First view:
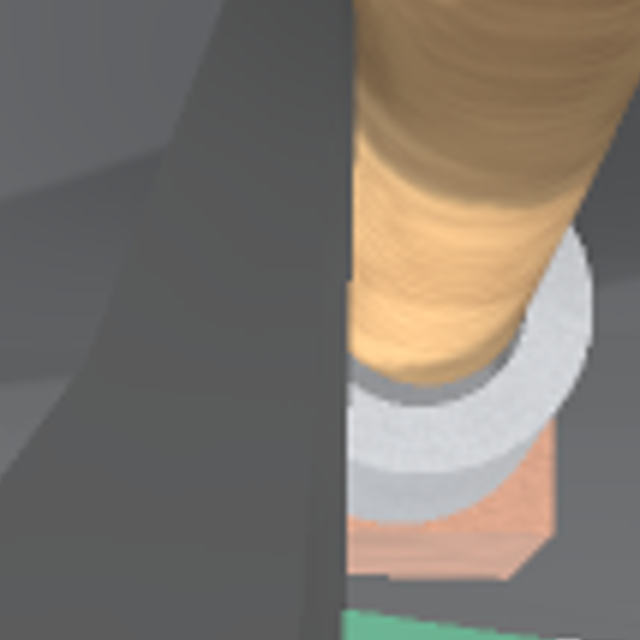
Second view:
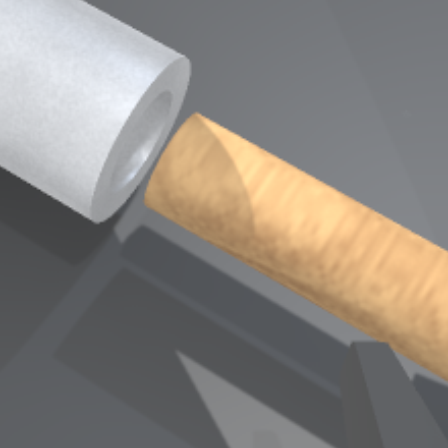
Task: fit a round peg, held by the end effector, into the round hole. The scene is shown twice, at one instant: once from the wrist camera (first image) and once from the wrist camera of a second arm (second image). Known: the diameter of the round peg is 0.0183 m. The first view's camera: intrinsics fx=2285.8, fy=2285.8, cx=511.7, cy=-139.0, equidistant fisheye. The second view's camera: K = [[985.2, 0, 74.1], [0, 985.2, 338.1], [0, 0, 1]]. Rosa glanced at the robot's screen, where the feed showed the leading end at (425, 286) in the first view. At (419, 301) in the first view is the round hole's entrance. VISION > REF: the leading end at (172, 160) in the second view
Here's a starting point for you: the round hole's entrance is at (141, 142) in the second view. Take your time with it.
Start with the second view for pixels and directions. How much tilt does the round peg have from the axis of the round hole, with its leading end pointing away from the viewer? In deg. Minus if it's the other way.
0
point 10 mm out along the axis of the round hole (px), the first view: (426, 276)
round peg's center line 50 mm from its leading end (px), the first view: (472, 125)
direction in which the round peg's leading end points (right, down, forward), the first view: [-0.10, 0.40, 0.91]
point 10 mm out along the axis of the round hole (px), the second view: (189, 169)
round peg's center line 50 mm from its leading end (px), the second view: (428, 305)
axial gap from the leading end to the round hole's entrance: 6.4 mm
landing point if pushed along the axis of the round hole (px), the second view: (141, 142)
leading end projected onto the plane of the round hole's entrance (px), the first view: (420, 302)
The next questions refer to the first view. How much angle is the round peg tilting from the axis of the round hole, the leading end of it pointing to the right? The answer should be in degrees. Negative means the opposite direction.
0
